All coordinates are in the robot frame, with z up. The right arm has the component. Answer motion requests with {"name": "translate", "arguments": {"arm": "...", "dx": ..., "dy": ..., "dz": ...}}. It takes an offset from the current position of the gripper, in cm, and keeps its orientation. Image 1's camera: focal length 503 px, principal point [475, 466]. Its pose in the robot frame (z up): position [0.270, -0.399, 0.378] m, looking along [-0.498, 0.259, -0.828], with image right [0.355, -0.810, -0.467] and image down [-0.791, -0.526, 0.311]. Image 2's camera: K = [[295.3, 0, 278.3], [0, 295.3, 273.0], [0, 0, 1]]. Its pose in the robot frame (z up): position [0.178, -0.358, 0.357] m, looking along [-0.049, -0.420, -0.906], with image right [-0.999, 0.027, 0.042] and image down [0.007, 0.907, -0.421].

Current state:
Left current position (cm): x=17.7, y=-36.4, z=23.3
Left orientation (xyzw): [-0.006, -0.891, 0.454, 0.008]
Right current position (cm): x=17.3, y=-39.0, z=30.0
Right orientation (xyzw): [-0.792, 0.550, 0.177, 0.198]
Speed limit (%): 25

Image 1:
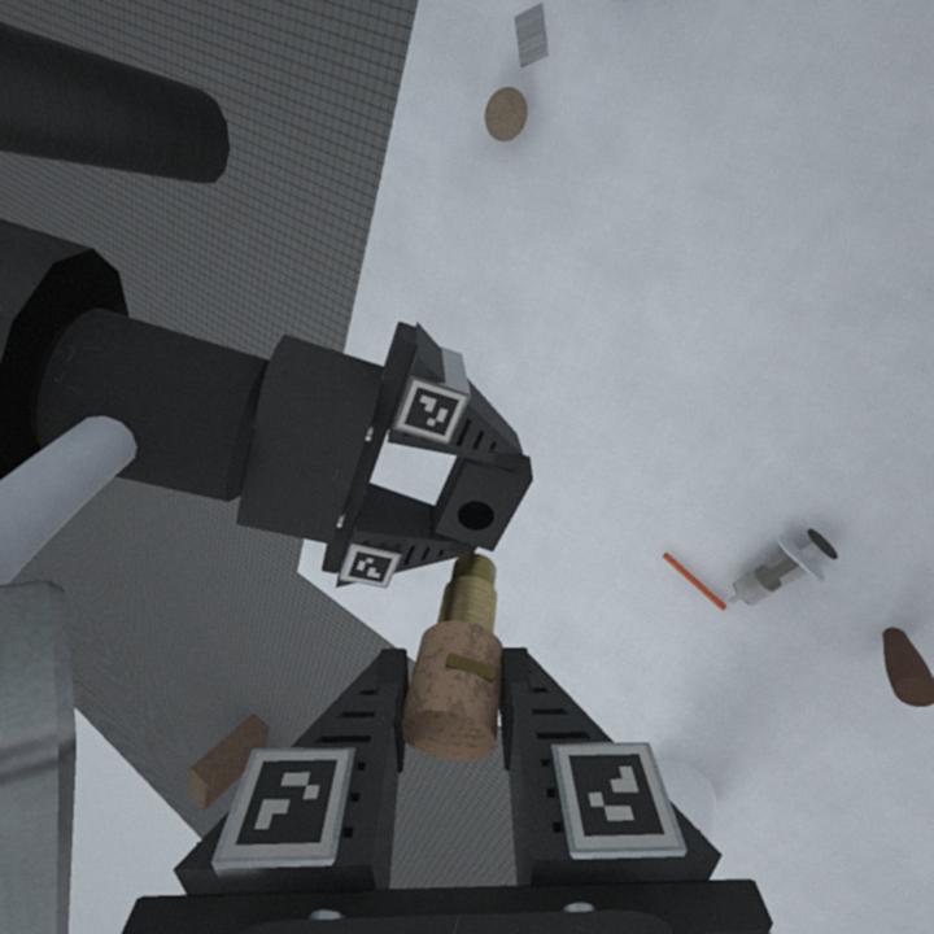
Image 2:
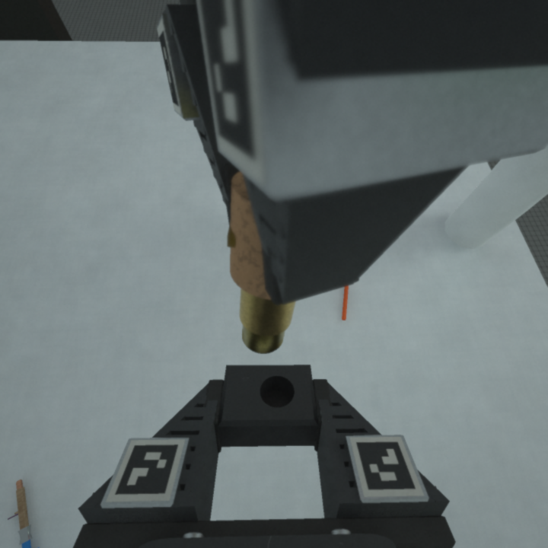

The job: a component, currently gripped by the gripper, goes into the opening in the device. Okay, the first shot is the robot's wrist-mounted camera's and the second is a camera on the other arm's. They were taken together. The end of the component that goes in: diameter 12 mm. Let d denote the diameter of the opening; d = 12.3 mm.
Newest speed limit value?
25%
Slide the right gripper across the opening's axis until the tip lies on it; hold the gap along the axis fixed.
{"name": "translate", "arguments": {"arm": "right", "dx": -0.5, "dy": -0.1, "dz": -0.1}}
